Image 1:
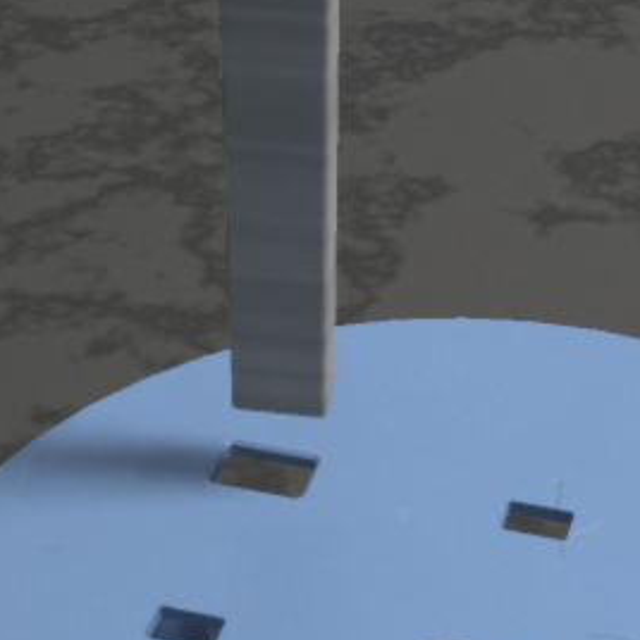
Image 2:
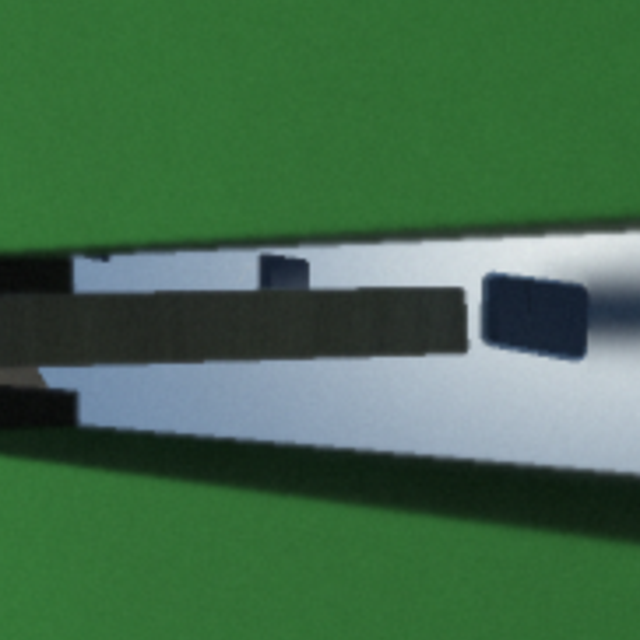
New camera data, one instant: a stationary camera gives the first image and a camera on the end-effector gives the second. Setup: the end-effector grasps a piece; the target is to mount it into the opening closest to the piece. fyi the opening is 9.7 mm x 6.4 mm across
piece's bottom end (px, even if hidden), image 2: (425, 319)
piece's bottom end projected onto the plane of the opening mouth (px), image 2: (509, 312)
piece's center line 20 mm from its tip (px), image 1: (282, 235)
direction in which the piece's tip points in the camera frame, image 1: [-0.03, 0.72, 0.69]
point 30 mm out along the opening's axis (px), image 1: (255, 225)
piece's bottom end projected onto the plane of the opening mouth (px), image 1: (285, 472)
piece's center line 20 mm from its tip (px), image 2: (244, 324)
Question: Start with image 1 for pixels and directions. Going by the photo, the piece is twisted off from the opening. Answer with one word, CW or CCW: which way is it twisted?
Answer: CCW
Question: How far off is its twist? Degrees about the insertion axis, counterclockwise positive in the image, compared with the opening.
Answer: +8
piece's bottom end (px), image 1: (283, 396)
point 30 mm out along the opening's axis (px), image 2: (270, 340)
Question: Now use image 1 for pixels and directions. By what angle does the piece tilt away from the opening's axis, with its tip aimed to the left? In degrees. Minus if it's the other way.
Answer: 1
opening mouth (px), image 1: (263, 468)
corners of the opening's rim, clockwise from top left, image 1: (228, 440), (318, 457), (299, 496), (208, 479)
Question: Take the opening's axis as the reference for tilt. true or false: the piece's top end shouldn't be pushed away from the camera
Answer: false
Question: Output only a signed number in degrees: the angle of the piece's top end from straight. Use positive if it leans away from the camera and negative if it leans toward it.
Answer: -3
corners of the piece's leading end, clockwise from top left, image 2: (384, 291), (465, 290), (468, 349), (387, 347)
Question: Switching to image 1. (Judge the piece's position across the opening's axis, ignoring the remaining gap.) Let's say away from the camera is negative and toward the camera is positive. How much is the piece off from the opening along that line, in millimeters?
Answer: +0.8 mm
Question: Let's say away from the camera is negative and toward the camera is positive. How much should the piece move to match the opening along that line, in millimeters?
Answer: -0.8 mm
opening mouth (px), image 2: (532, 315)
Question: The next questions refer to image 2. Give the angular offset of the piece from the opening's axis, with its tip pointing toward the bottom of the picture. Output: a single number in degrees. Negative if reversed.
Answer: 3
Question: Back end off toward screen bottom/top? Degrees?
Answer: Toward screen top, 3°
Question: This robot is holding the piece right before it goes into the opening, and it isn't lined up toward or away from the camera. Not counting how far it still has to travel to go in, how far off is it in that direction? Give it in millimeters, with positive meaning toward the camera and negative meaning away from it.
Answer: -2.3 mm
